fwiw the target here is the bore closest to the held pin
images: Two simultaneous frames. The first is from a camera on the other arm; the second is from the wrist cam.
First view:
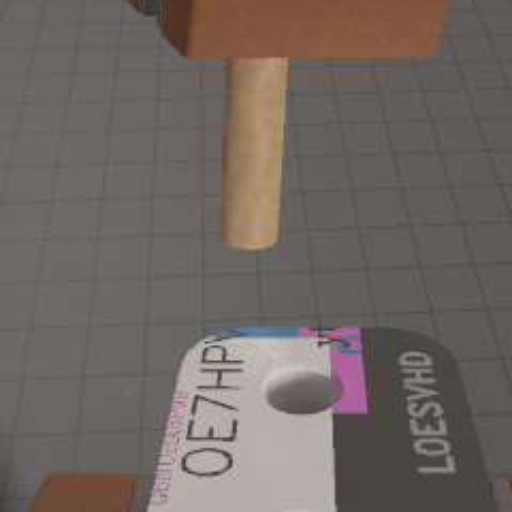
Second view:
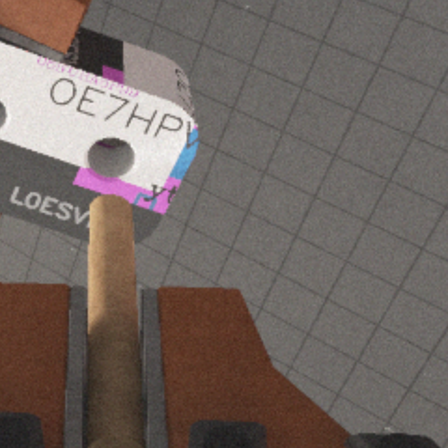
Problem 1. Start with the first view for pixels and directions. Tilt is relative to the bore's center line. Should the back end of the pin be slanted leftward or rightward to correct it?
It should be slanted leftward.

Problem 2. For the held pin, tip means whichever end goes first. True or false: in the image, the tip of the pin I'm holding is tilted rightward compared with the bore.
False

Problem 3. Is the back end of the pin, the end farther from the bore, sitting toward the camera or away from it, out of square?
Away from it

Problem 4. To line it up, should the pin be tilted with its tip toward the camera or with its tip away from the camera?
Tilt it 2° with its tip away from the camera.

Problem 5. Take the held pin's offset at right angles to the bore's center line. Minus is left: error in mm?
-5.3 mm

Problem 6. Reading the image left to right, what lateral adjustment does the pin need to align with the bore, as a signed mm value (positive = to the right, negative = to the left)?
+5.3 mm

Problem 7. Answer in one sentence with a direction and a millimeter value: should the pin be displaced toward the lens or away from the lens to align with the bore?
It should be displaced 1.9 mm away from the lens.

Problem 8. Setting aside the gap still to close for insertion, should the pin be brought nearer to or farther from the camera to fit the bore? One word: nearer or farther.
farther

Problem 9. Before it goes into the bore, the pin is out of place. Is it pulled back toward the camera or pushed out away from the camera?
Pulled back
